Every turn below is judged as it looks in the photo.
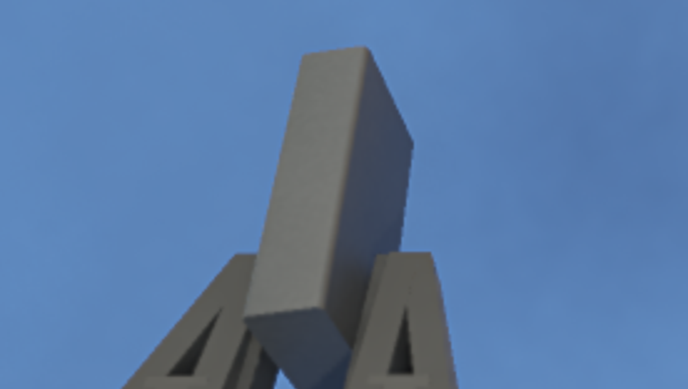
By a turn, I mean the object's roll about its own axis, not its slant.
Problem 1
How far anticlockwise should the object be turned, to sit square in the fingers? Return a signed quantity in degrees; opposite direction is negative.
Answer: -7
